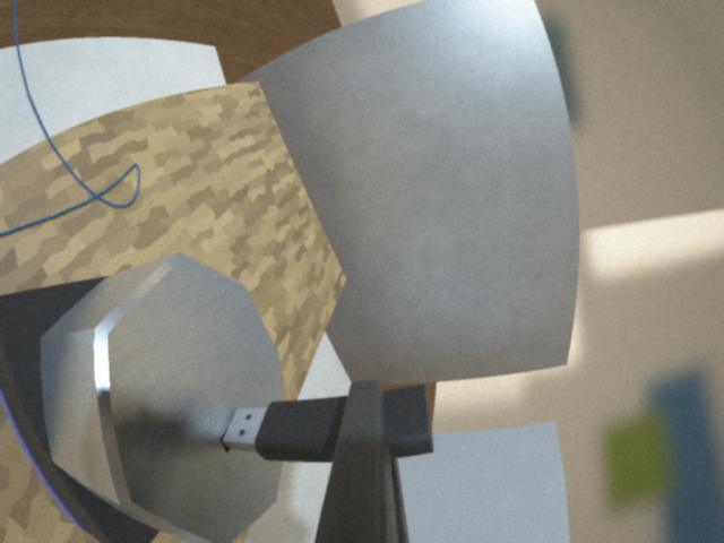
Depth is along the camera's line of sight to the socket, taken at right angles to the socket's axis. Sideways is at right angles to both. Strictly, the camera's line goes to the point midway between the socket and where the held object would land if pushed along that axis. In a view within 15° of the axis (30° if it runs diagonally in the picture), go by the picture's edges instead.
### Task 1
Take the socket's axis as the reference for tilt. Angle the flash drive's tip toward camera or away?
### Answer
toward
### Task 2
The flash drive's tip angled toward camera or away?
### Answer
away
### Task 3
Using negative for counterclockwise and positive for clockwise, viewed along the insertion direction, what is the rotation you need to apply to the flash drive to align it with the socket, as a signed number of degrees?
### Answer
+19°
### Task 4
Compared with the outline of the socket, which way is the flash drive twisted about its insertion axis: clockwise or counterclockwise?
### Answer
It's twisted counterclockwise.
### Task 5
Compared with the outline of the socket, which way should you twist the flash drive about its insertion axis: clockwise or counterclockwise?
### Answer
Twist it clockwise.
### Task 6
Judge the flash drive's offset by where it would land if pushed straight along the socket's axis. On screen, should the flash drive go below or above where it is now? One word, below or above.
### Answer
below
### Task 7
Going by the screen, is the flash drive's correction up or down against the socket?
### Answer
The correction is down on the screen.
